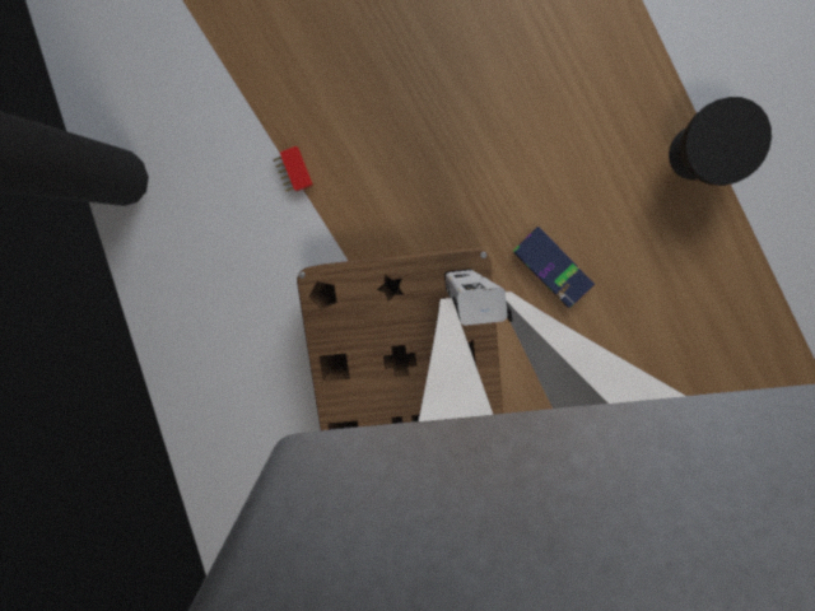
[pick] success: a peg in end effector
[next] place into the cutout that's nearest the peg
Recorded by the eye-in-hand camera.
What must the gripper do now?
It's lined up and straight, so guide it straight in.
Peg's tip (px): (460, 282)
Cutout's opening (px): (459, 280)
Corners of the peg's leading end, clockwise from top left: (445, 273), (474, 269), (476, 290), (447, 294)
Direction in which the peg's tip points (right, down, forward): [0.02, -0.15, 0.99]
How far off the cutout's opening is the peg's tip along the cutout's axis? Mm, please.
Can't tell exactly from nearly end-on: about 0 to 16 mm. A side view would help.
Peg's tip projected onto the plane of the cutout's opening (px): (459, 280)
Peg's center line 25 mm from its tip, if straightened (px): (464, 286)
